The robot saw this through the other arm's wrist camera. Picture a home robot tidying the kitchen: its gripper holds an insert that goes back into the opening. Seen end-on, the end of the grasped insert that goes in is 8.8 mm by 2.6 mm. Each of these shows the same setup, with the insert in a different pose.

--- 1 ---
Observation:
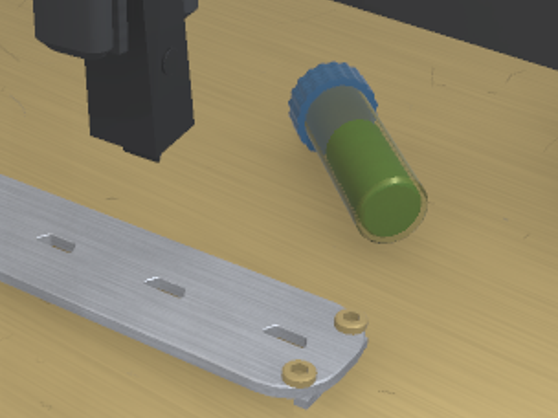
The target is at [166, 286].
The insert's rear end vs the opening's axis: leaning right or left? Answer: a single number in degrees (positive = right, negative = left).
-3
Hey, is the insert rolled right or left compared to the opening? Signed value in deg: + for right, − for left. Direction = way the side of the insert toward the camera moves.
+1
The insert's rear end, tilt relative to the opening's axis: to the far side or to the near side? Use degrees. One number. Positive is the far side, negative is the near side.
-5
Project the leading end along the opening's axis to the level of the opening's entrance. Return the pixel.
[147, 277]

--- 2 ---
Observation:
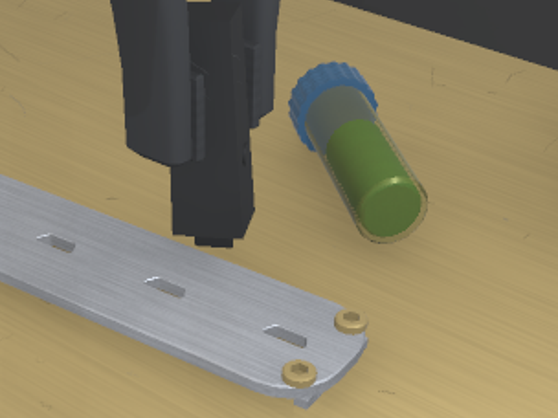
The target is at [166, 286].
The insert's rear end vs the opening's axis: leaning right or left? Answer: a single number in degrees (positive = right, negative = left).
-4
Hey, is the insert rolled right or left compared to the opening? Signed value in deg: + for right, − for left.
+21
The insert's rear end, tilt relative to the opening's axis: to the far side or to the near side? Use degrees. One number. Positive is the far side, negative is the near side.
+4
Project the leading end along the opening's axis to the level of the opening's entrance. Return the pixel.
[214, 249]

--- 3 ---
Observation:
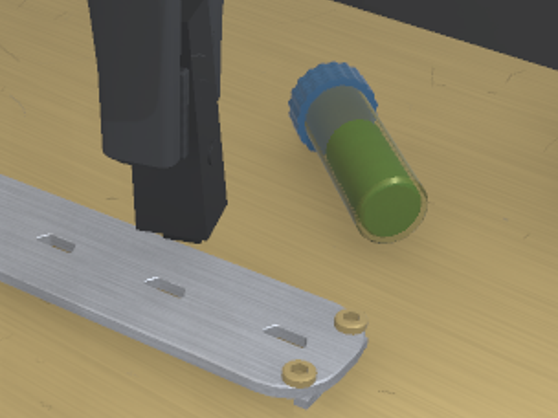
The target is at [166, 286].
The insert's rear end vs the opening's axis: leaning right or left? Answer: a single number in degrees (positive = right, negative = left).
-4
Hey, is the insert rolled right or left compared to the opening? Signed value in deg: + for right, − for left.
+15
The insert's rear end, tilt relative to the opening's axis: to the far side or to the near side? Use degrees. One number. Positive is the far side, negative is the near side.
-4
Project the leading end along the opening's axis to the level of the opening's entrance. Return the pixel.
[183, 273]

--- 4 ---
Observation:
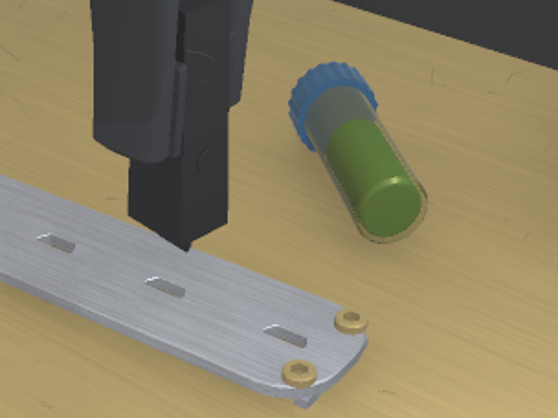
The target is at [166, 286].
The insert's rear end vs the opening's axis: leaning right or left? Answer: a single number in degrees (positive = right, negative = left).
+1
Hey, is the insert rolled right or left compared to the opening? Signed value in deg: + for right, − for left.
-12
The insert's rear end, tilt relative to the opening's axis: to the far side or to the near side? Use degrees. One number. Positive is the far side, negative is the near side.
-1
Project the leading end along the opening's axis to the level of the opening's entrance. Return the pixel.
[176, 292]

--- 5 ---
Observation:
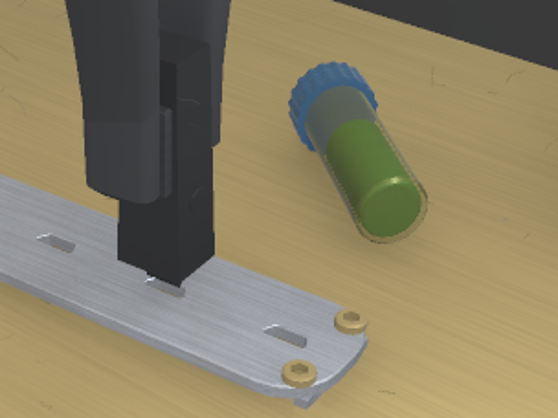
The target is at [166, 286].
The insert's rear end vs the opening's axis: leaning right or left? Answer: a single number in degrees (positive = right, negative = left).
0
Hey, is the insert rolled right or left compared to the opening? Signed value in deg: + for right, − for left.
0
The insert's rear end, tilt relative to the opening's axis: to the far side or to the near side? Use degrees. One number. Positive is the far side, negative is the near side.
0
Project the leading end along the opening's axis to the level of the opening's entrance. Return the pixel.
[166, 286]

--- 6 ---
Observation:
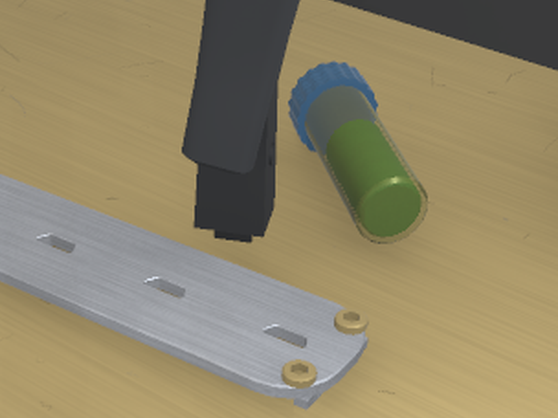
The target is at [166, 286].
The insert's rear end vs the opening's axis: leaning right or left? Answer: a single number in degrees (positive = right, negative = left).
0
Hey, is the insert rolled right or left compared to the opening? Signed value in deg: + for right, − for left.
+21
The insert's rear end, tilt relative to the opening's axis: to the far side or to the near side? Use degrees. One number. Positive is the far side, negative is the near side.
0
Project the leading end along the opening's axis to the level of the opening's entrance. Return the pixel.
[233, 238]
